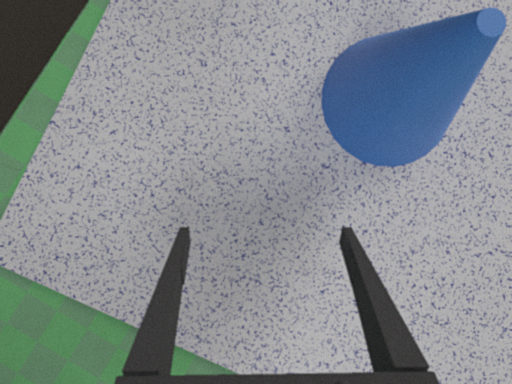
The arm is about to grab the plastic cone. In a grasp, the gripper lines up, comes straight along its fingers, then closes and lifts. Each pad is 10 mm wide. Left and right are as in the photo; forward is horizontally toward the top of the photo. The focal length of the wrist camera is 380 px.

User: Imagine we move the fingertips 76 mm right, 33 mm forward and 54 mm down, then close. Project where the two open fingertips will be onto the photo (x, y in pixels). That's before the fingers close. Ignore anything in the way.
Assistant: [335, 169] and [444, 170]

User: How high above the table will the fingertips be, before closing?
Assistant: 8 mm

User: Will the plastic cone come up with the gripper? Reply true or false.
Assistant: false

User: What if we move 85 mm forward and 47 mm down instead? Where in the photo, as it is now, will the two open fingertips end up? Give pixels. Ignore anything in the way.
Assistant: [202, 76] and [317, 77]
